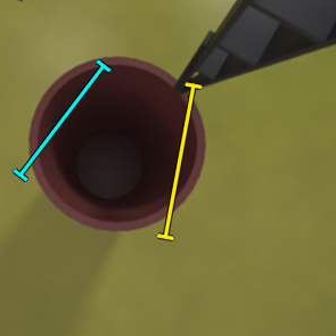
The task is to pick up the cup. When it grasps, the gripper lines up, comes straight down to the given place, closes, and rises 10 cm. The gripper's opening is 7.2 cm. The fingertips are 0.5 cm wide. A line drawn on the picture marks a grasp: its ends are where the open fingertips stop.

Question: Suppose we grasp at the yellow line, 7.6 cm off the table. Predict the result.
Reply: It slips out as the fingers close.
